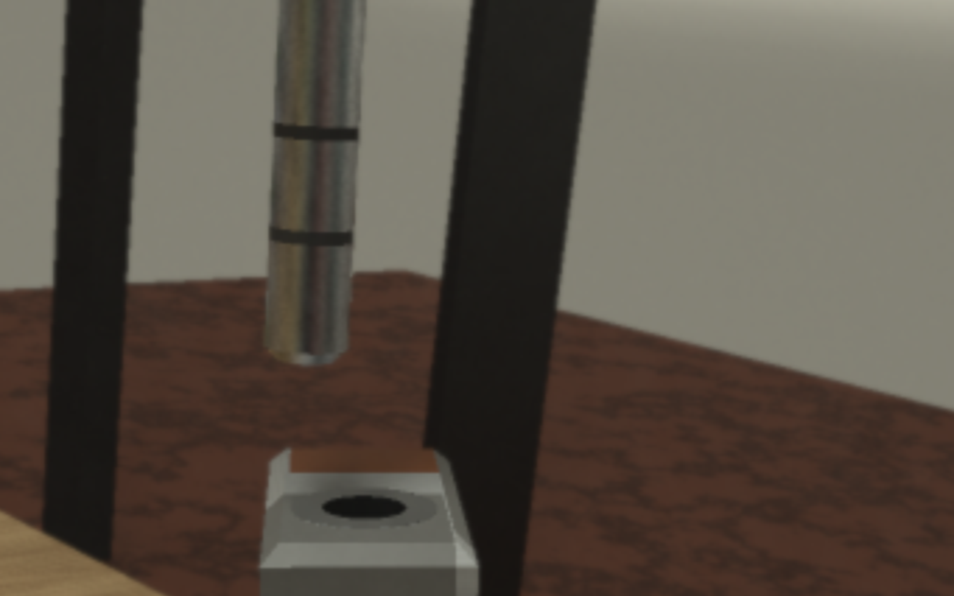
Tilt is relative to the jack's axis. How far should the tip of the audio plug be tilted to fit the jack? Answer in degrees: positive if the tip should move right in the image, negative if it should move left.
+3°
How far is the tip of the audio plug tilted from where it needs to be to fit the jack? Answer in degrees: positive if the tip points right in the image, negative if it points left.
-3°
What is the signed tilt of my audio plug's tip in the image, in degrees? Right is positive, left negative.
-3°
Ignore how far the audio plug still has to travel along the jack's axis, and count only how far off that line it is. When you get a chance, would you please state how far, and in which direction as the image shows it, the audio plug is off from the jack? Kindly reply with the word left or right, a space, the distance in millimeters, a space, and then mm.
left 4.5 mm
